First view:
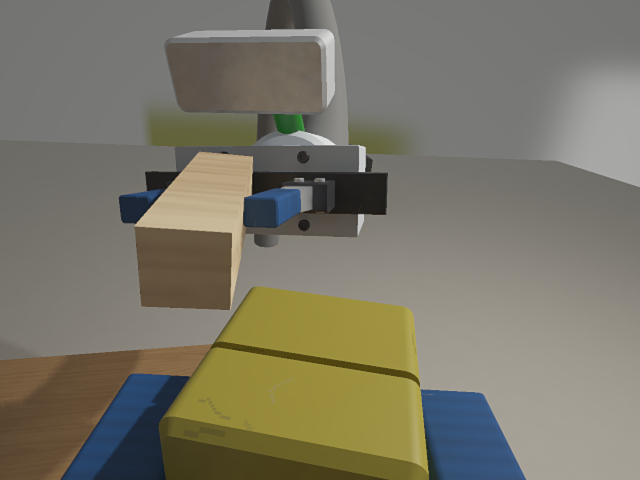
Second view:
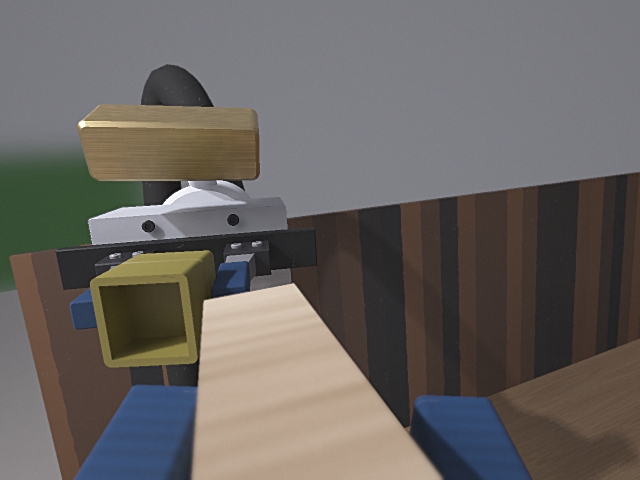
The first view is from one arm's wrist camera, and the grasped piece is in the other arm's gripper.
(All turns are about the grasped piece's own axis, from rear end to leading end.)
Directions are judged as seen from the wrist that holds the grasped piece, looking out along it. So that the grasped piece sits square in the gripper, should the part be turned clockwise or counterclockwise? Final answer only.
Clockwise
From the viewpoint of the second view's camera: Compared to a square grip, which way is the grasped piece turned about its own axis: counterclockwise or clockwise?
Counterclockwise
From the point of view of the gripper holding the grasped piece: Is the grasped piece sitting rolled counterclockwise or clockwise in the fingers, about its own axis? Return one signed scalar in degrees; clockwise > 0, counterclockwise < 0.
-9
